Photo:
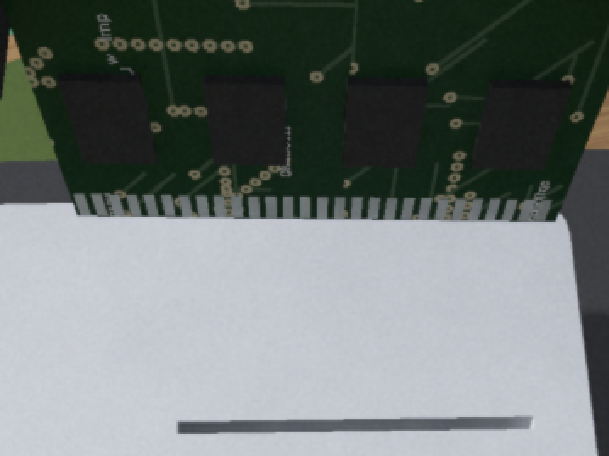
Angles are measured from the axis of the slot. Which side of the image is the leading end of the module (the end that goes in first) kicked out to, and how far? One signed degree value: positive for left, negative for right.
2.5°

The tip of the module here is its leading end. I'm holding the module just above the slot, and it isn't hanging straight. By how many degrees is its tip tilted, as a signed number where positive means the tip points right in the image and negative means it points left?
-2.5°

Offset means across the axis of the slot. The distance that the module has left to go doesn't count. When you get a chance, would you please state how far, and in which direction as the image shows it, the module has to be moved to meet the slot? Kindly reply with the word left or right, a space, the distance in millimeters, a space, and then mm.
right 4.9 mm

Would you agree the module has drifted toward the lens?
No

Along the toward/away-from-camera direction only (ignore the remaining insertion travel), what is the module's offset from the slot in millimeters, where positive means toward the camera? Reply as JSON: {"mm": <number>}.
{"mm": -1.0}

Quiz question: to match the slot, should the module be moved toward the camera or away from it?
Toward it

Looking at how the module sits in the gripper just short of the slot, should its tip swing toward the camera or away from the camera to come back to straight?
Its tip should swing 8.1° toward the camera.

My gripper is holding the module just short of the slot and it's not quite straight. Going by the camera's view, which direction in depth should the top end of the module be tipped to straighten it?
Away from the camera
